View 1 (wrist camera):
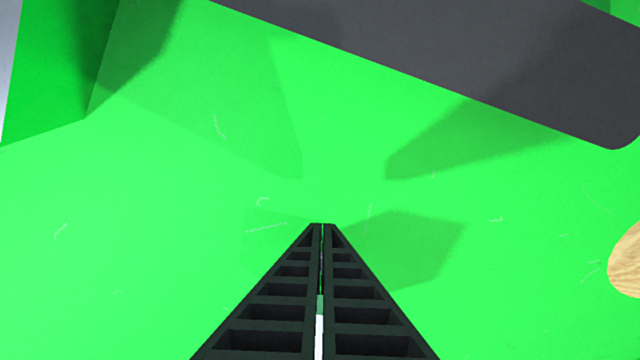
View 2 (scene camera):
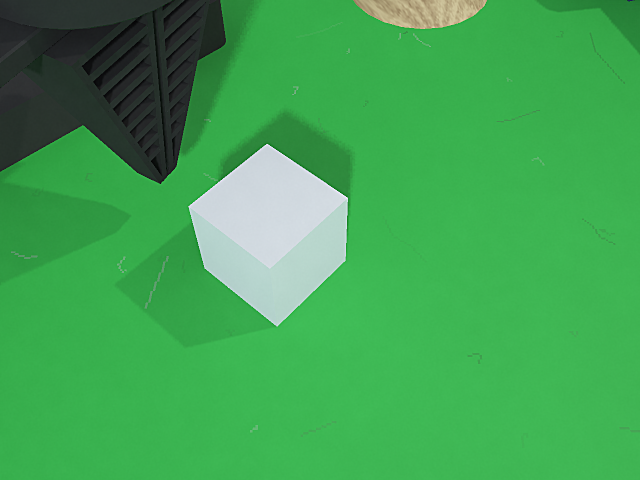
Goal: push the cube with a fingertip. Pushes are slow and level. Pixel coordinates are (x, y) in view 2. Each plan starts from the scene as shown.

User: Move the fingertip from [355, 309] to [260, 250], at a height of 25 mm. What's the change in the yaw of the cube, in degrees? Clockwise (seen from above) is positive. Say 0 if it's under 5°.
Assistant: 18

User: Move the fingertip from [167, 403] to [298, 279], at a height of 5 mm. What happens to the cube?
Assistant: It slides, and turns counterclockwise by about 30° (seen from above).

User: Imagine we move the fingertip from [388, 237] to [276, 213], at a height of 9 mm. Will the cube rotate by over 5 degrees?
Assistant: Yes

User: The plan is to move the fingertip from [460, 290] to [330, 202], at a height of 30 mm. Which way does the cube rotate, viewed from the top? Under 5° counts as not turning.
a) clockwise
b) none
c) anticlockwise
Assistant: c

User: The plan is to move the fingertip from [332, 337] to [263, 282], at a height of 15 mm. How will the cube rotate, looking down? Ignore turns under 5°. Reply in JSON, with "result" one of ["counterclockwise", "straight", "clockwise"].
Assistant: {"result": "clockwise"}

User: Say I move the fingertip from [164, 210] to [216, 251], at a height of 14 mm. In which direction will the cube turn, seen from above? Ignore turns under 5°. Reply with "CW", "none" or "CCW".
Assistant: CCW

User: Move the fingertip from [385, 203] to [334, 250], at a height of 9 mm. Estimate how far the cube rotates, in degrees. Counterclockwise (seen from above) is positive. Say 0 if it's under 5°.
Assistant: -28

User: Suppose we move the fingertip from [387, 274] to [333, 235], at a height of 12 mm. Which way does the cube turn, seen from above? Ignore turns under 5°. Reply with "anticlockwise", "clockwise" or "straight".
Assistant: anticlockwise

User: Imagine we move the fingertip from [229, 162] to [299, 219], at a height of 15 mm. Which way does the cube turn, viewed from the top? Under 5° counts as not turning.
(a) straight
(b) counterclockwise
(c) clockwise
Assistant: c

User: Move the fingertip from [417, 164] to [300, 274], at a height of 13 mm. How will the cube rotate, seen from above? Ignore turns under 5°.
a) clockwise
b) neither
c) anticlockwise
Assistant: a
